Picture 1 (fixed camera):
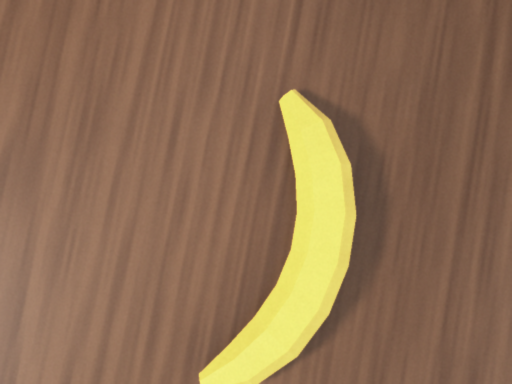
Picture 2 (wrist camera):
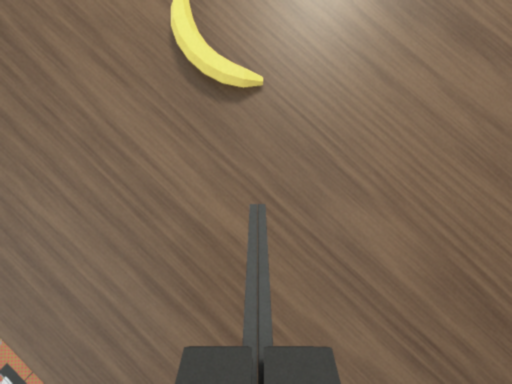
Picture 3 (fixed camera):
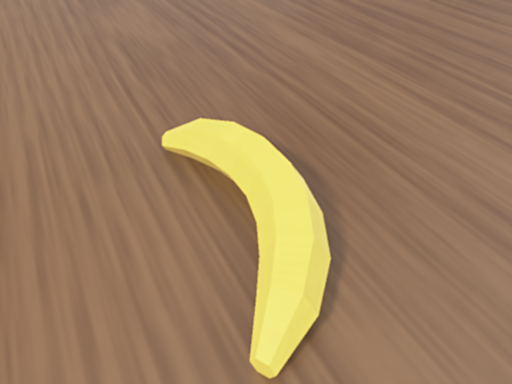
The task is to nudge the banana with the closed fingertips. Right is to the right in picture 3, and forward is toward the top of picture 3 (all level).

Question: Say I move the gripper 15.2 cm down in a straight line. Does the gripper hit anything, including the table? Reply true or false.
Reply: false
